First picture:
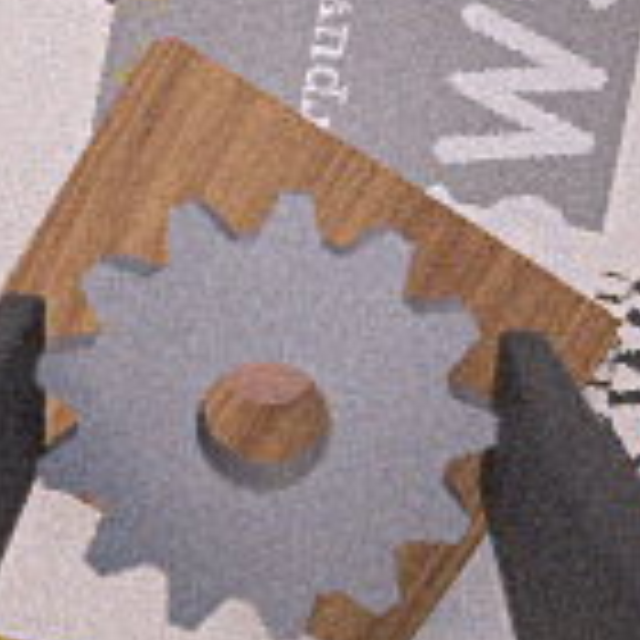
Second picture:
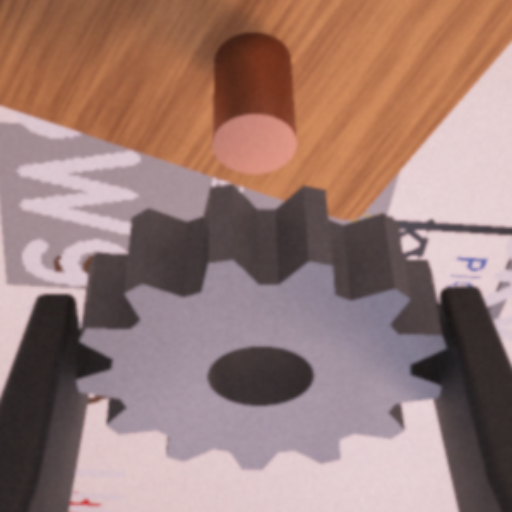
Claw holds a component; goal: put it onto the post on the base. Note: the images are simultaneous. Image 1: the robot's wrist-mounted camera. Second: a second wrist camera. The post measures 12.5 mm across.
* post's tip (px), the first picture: [269, 355]
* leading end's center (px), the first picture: [265, 402]
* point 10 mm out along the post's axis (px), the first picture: [268, 370]
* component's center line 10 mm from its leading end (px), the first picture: [263, 424]
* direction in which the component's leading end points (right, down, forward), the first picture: [0.04, -0.15, 0.99]
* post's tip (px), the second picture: [254, 144]
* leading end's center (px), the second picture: [258, 301]
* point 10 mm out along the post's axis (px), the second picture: [255, 194]
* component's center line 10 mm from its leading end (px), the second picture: [260, 369]
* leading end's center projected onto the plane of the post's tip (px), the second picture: [254, 144]
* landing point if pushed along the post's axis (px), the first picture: [269, 355]
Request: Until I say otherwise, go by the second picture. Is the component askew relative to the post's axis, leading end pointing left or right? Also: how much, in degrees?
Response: 0°
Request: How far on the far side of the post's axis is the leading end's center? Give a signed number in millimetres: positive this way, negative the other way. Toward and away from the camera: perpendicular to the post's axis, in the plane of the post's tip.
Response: 0.0
